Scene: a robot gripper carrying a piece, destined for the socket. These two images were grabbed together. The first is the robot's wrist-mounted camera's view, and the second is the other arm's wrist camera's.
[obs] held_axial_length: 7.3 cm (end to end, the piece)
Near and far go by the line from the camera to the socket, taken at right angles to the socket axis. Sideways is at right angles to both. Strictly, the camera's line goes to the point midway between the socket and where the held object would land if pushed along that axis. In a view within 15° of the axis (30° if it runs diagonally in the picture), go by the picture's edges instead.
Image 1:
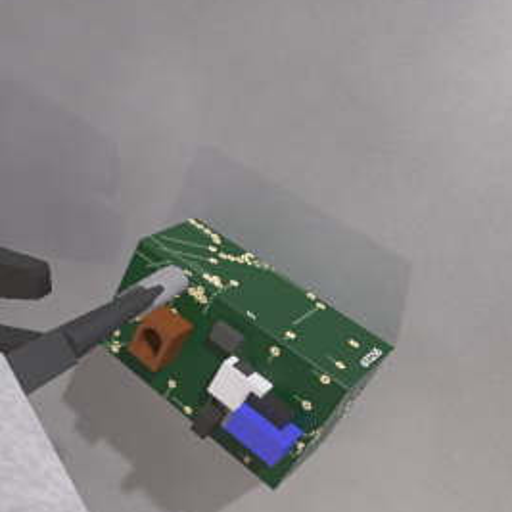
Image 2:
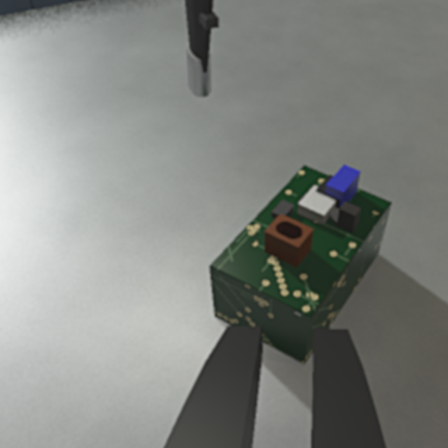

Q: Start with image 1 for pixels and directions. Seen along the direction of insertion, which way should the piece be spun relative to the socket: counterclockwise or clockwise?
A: It should be spun counterclockwise.
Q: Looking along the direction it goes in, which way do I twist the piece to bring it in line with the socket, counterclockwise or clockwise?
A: Twist it 30° counterclockwise.
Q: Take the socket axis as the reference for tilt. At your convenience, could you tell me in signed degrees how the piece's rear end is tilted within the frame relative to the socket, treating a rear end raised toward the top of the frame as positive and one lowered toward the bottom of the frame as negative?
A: -3°
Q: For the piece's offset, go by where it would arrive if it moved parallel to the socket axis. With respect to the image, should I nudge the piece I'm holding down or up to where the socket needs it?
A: down
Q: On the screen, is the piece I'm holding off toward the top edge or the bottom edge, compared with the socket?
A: top
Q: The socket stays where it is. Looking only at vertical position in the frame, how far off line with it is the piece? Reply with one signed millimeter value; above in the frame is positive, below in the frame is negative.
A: +8.1 mm
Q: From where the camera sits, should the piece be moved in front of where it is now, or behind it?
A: behind
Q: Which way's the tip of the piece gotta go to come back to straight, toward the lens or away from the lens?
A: Away
